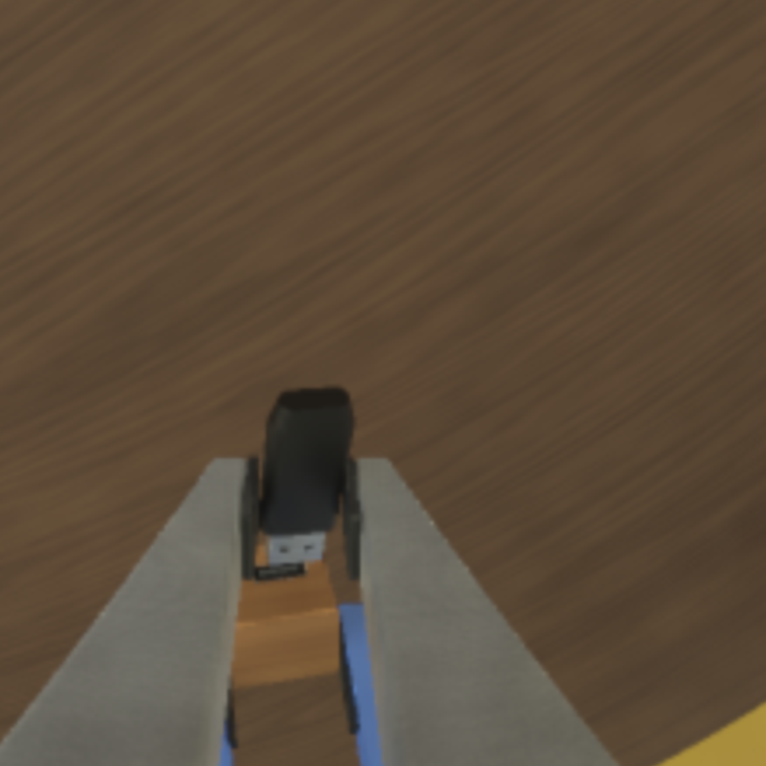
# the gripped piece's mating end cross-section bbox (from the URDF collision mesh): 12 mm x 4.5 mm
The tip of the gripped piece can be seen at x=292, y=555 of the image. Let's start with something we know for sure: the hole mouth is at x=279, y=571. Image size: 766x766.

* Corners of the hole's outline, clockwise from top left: x=252, y=567, x=302, y=559, x=306, y=574, x=255, y=582
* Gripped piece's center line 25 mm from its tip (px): x=302, y=485
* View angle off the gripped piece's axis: 36 degrees
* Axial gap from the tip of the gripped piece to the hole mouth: 17.2 mm
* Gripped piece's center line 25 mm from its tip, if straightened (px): x=287, y=487
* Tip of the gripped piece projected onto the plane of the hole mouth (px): x=295, y=594
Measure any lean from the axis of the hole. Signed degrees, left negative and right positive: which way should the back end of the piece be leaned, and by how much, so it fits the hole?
-7°
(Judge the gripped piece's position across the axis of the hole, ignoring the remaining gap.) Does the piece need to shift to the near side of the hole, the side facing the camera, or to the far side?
far
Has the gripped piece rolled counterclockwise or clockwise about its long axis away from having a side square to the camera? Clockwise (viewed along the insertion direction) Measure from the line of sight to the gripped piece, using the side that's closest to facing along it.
Counterclockwise
